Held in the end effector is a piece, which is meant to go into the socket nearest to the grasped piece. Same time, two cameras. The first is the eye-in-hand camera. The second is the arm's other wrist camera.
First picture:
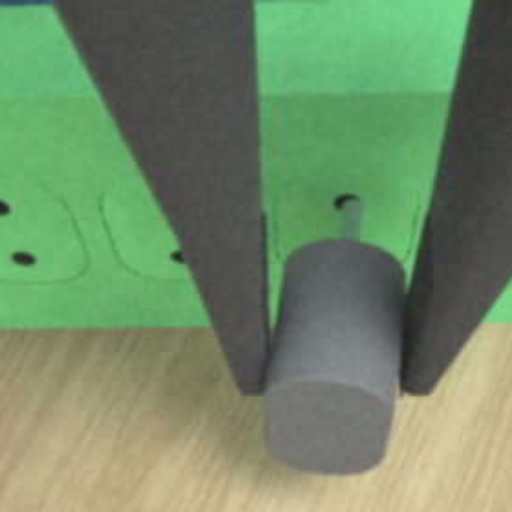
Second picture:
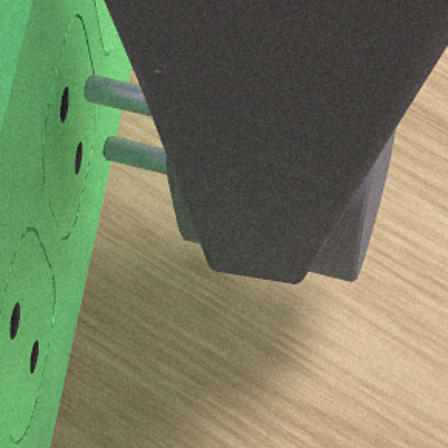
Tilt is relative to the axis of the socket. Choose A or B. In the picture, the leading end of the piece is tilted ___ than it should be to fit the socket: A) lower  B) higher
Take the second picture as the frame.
B
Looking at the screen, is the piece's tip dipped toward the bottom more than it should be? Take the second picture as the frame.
No
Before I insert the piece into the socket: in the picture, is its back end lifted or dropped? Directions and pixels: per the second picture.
Dropped
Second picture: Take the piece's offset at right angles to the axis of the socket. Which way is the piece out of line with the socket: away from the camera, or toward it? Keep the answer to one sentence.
It is out of line toward the camera.
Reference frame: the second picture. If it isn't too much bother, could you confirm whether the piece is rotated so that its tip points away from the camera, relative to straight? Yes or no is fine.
Yes
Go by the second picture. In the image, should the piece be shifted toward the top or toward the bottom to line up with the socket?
Toward the bottom
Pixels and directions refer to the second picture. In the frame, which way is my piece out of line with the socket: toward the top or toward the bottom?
top
